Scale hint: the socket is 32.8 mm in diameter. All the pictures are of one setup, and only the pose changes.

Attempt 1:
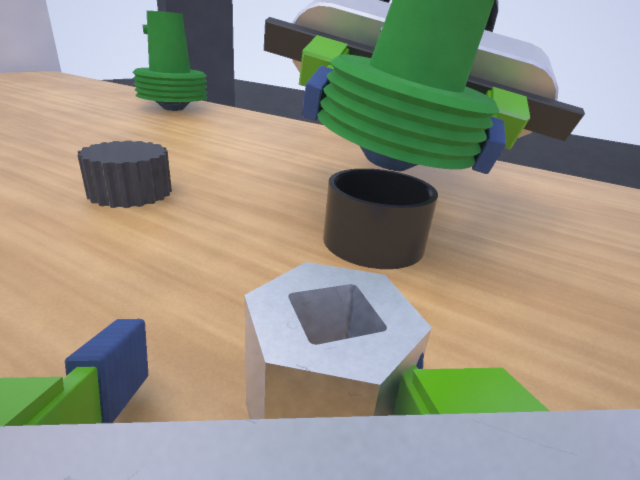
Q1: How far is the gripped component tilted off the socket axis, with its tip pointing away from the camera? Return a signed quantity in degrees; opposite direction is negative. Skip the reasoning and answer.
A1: 1
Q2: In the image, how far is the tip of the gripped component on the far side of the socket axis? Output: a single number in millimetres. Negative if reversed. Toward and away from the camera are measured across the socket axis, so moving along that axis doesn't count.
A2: 12.4
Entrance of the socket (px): (382, 185)
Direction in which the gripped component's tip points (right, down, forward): [-0.24, 0.83, 0.51]

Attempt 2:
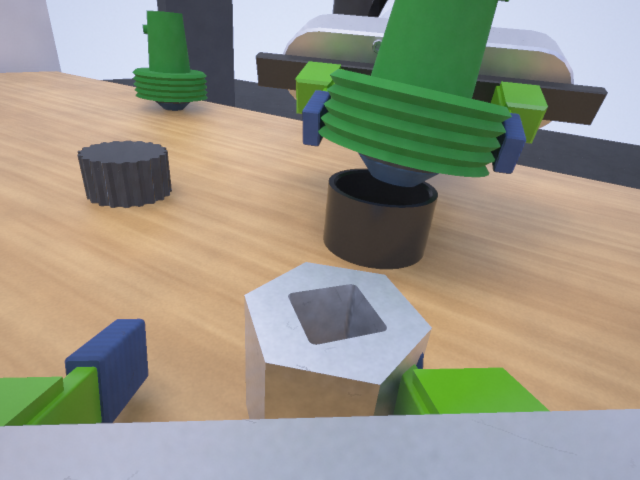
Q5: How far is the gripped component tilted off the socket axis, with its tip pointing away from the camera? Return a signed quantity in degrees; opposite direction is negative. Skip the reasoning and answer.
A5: -5
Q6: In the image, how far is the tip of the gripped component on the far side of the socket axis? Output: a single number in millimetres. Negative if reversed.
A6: 1.3
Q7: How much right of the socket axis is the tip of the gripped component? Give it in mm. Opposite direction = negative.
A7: 3.2
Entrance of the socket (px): (382, 185)
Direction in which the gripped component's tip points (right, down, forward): [-0.20, 0.89, 0.40]

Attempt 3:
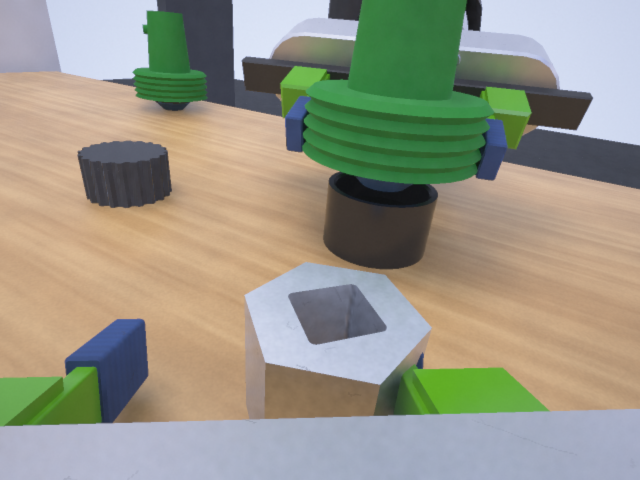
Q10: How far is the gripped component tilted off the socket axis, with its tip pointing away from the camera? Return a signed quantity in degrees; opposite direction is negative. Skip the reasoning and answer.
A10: 0
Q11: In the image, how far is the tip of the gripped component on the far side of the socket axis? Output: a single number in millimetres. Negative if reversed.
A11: 0.0
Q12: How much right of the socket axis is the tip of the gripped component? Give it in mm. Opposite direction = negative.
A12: 0.0
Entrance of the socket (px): (382, 185)
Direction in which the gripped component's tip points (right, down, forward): [-0.08, 0.88, 0.47]

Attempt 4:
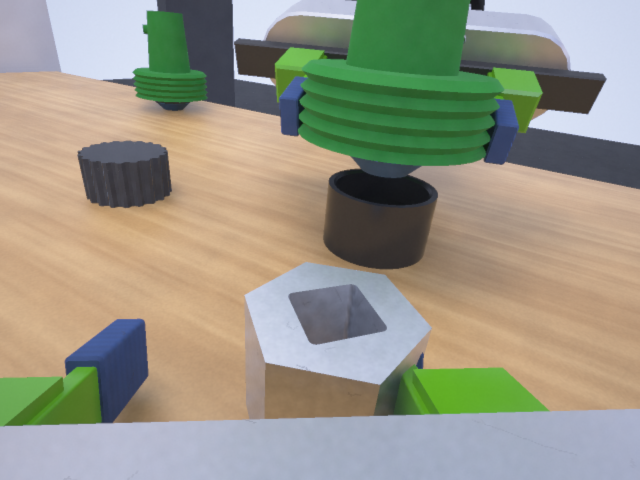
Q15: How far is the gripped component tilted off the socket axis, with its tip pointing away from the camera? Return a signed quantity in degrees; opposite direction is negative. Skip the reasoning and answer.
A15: 0
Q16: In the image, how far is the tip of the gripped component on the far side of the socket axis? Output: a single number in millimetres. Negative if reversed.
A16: -5.9
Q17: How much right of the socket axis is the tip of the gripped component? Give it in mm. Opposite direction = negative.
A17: -0.3
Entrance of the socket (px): (382, 185)
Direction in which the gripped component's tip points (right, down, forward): [-0.08, 0.88, 0.47]

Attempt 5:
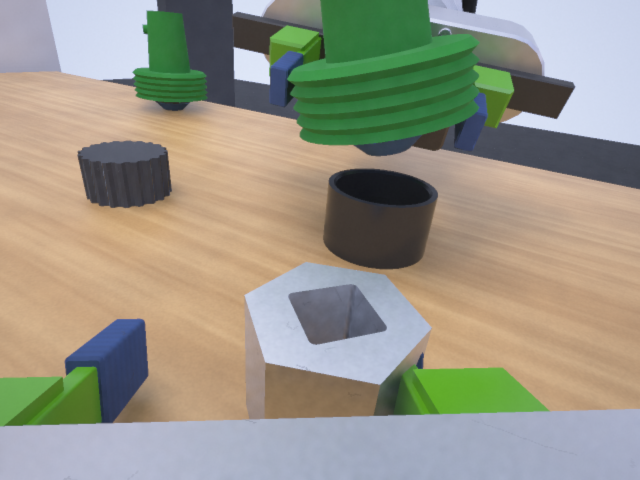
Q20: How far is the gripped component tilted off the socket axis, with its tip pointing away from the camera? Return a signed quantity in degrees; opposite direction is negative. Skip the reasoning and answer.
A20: 3
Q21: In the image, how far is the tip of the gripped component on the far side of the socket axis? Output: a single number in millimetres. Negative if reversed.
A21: 3.7
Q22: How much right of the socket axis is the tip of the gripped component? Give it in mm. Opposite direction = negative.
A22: -0.3
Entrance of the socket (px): (382, 185)
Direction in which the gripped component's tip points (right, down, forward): [0.18, 0.86, 0.47]

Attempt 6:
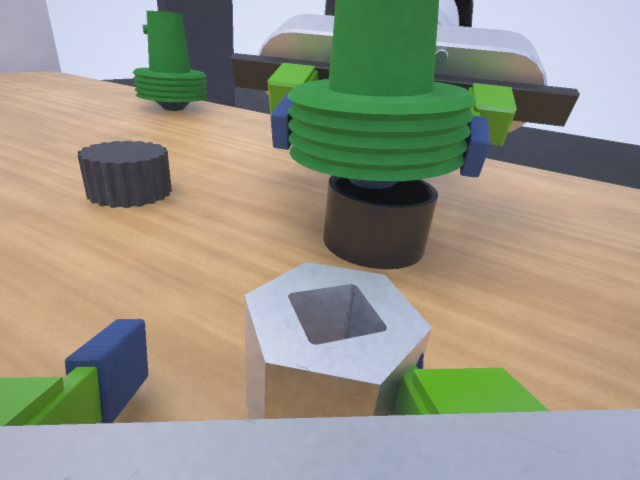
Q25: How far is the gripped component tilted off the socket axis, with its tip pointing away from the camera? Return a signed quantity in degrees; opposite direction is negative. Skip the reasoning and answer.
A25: 2
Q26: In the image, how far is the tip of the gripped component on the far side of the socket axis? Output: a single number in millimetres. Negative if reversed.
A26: 0.4
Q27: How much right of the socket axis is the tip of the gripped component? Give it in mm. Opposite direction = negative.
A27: -3.7
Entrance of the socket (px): (382, 185)
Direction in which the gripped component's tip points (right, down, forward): [-0.01, 0.87, 0.49]

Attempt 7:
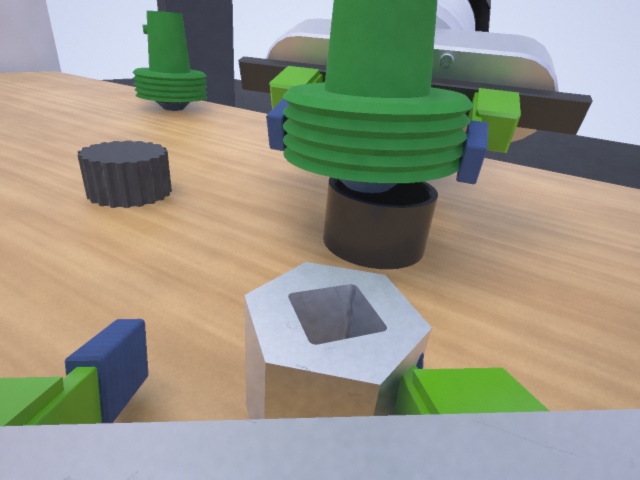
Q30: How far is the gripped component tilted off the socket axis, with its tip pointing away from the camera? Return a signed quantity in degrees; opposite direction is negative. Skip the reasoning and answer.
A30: 0
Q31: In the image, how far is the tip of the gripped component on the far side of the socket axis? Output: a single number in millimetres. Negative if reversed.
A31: -2.8
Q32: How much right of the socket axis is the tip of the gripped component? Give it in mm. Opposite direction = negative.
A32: -5.1
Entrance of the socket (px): (382, 185)
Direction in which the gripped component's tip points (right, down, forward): [-0.03, 0.89, 0.46]

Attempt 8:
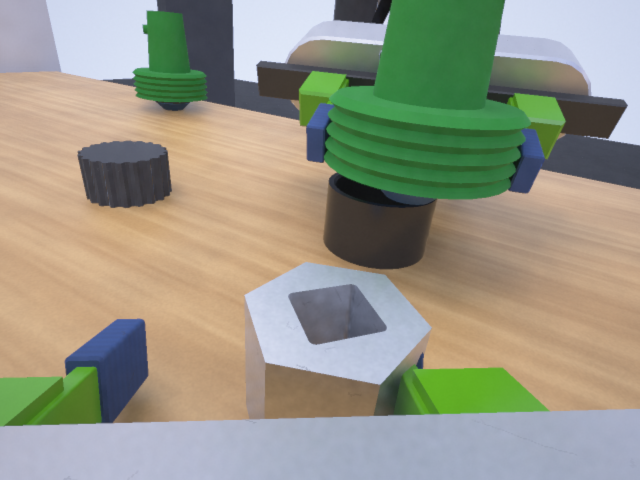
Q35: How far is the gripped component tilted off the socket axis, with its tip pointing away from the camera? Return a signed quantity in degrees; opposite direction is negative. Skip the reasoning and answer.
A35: 0
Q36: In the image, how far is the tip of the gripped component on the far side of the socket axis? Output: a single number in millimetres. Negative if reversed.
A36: -6.1
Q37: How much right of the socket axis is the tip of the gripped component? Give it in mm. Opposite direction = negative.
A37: 8.9
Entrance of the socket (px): (382, 185)
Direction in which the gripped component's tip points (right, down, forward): [-0.08, 0.88, 0.47]
